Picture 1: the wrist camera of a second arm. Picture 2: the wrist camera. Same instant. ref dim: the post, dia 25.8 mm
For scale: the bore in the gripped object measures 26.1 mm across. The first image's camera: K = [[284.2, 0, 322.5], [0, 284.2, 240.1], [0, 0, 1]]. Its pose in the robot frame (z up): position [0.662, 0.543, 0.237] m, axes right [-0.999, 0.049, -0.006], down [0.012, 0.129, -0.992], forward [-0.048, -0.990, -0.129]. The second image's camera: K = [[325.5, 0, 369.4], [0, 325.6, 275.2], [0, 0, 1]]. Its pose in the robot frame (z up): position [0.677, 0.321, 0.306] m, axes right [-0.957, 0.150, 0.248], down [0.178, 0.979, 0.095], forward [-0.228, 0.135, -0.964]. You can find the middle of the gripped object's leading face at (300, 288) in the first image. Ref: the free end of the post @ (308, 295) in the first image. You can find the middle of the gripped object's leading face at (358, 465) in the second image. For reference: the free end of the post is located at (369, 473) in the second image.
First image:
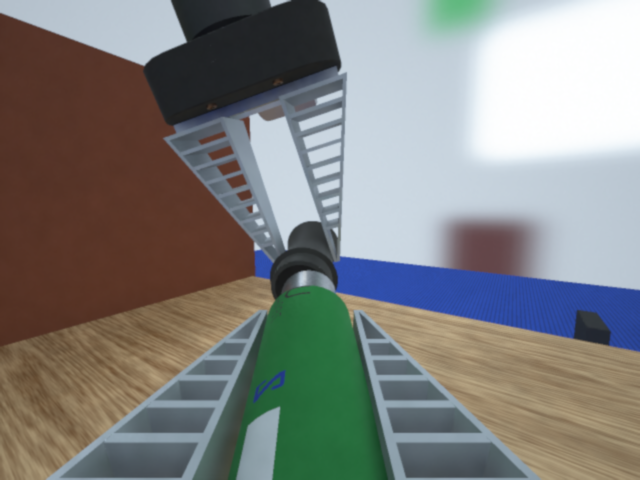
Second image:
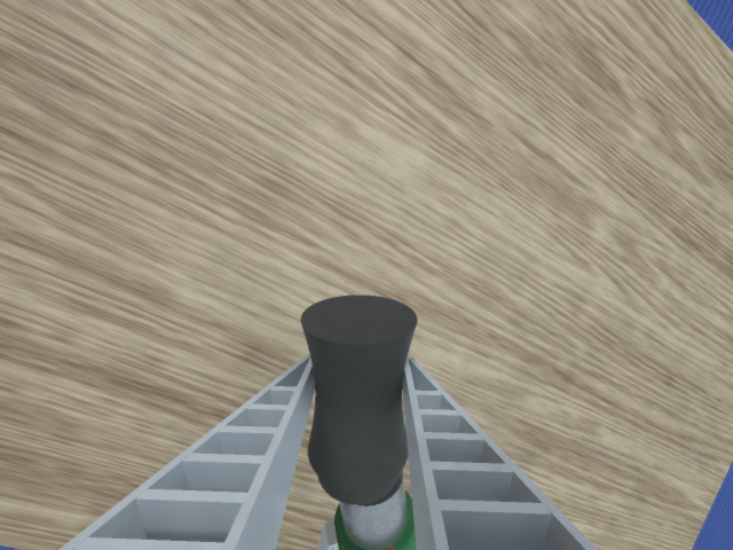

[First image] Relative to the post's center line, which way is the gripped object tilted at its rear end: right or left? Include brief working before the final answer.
Leading end at (300, 288)
50 mm back along its center line: (311, 251)
If it were straight, that would be at (302, 253)
The difference has a component of 8.7 px right
At about 1.51 px/mm, that's 8.7 / 1.51 = 5.8 mm
Its rear end leans asin(5.8 / 50) = 7° that way, so its leading end points left
Answer: right
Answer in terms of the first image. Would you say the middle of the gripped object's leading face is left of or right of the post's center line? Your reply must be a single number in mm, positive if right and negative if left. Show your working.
Leading end at (300, 288), post at (308, 295)
Gap along the axis ≈ 5.8 mm
Pushed straight on, it lands at (300, 294)
Its miss has a component of 8.1 px left
Scale that way ≈ 2.1 px/mm
Offset = 8.1 / 2.1 = 3.9 mm
Answer: -3.9
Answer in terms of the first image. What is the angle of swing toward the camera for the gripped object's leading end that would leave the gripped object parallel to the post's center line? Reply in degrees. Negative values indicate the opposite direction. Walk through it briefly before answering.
Leading end at (300, 288)
50 mm back along its center line: (311, 251)
If it were straight, that would be at (302, 253)
The difference has a component of 2.4 px toward the camera
At about 1.42 px/mm, that's 2.4 / 1.42 = 1.7 mm
Its rear end leans asin(1.7 / 50) = 2° that way, so its leading end points away from the camera
Answer: 2
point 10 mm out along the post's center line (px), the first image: (308, 285)
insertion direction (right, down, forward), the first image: [0.05, 0.30, -0.95]
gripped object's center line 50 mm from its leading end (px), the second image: (359, 346)
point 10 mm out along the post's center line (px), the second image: (366, 452)
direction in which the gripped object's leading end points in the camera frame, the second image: [-0.02, 0.95, 0.30]
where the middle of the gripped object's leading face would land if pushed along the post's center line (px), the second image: (360, 477)
